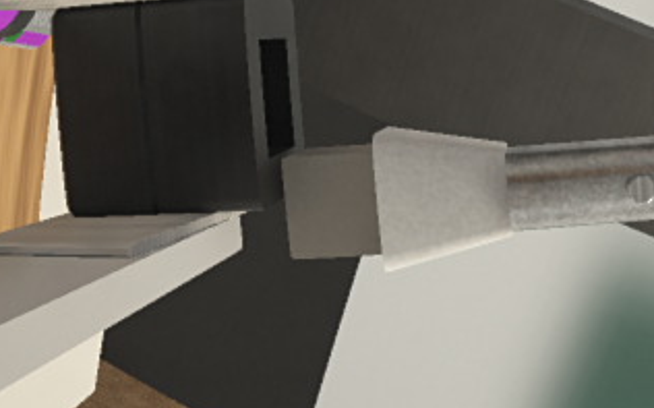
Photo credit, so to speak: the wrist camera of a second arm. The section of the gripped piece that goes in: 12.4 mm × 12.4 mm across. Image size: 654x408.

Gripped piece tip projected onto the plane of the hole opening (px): (289, 202)
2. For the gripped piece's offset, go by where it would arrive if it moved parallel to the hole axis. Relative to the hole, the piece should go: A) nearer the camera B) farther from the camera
A
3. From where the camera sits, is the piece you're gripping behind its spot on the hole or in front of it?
Behind
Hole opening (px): (277, 95)
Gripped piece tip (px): (296, 201)
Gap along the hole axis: 0.9 mm
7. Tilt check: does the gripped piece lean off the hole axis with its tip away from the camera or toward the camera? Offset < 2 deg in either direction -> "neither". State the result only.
neither
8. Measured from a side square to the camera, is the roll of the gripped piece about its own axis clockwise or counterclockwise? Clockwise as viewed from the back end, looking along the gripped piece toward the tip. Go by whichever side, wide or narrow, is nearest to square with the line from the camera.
Counterclockwise
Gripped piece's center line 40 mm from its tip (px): (611, 180)
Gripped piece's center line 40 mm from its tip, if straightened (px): (611, 180)
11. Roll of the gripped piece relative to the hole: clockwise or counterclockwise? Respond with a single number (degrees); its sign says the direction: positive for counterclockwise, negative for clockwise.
-1
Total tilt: 0 deg
